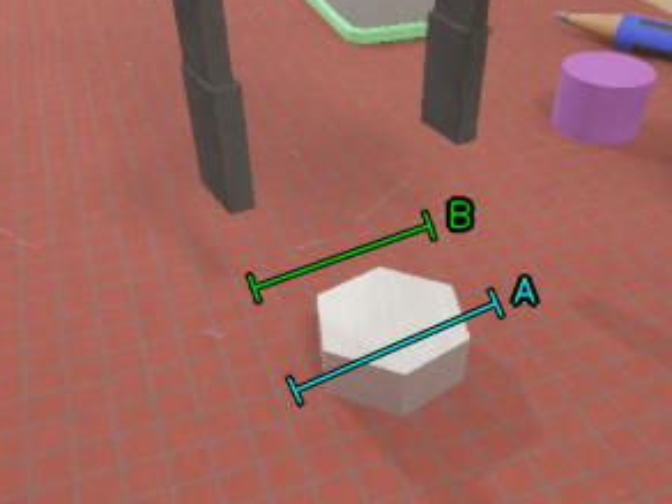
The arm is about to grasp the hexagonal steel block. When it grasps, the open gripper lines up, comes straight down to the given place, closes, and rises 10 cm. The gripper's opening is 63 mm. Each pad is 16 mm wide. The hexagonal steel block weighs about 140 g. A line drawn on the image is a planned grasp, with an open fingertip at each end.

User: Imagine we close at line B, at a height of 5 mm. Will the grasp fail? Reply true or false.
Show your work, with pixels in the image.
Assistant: Open fingertips: (254, 288) and (429, 225)
Way in: clear.
Between the pads: nothing. They close 14 mm to the side of it.
Answer: true
